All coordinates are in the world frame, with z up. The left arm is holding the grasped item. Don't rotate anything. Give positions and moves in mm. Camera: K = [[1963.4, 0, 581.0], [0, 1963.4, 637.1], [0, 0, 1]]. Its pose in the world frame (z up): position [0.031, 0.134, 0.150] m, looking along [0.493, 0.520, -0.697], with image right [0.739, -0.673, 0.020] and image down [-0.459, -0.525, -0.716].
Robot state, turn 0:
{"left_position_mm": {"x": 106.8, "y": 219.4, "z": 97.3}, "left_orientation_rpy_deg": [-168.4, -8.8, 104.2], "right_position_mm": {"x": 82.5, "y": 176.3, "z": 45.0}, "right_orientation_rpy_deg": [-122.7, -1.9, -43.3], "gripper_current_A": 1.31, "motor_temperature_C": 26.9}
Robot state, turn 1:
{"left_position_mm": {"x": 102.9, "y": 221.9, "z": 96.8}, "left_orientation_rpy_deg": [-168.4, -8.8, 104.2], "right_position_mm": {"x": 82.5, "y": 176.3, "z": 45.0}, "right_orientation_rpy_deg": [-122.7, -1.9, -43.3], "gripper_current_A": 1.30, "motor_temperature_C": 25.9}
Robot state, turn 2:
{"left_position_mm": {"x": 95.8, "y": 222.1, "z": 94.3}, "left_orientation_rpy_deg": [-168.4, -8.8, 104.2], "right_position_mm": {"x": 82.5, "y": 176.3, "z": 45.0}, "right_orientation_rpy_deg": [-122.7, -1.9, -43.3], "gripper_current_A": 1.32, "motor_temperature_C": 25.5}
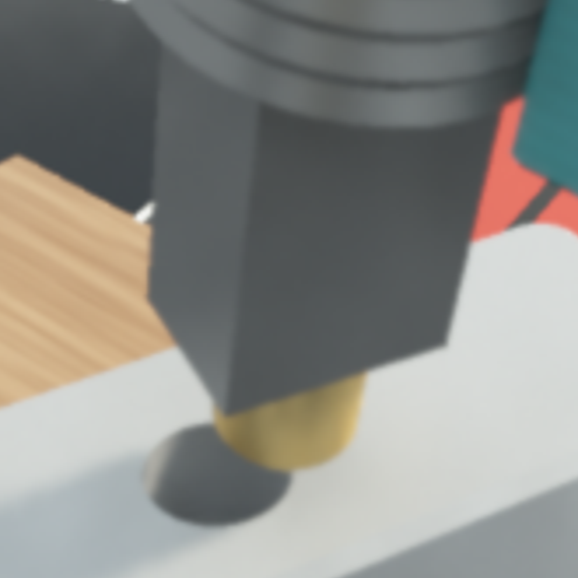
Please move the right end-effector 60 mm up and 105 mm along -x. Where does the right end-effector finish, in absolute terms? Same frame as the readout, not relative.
{"x": -22.5, "y": 176.3, "z": 105.0}
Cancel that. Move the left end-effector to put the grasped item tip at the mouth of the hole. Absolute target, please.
{"x": 90.7, "y": 224.1, "z": 90.5}
